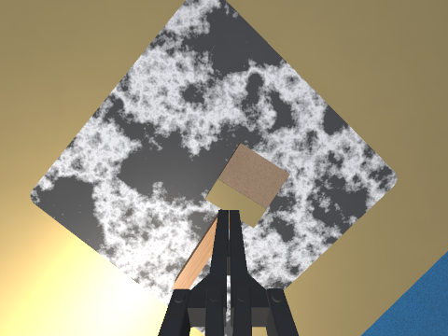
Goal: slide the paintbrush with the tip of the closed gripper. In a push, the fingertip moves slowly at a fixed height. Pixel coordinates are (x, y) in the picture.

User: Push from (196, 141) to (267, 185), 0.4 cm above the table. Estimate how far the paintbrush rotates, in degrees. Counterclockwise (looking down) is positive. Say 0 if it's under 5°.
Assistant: -31
